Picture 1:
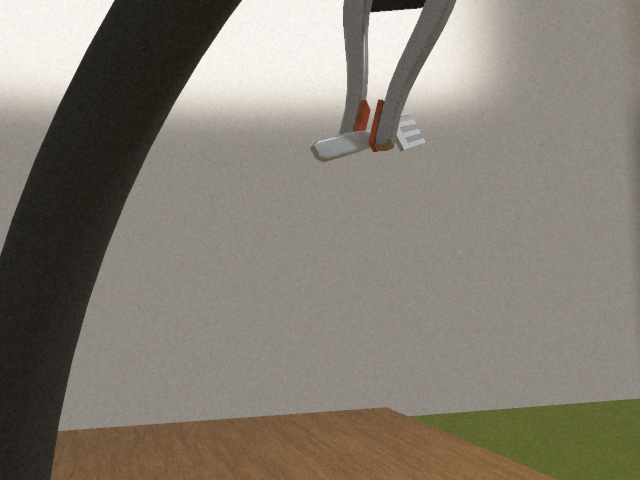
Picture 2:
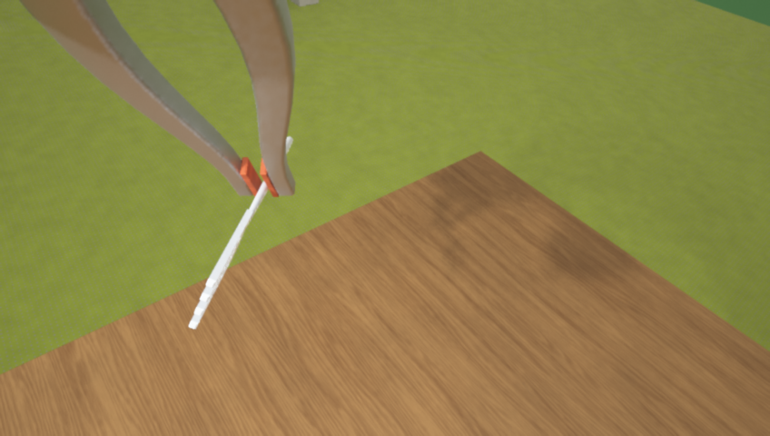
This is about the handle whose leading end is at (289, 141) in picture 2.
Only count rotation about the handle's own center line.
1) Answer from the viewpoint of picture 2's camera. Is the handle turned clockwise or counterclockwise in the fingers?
Clockwise
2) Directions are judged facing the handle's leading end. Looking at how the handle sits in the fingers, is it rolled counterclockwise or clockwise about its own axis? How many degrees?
28° counterclockwise
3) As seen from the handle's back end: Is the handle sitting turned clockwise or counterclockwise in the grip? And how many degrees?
28° clockwise
